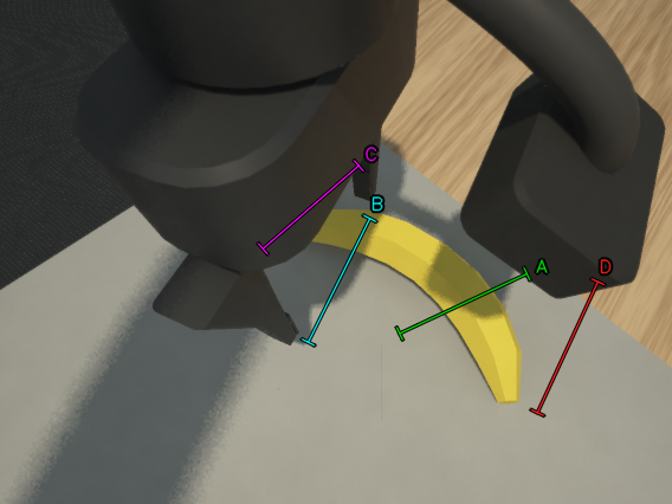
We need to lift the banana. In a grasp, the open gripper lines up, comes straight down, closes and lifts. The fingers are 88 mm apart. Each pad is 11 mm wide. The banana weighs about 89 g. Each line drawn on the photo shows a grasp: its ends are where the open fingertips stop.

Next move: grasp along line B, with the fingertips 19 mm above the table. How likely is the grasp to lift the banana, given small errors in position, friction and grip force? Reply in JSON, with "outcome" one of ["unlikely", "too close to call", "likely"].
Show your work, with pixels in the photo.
Open fingertips: (308, 342) and (369, 218)
Way in: a finger hits the banana at (377, 213).
Answer: {"outcome": "unlikely"}
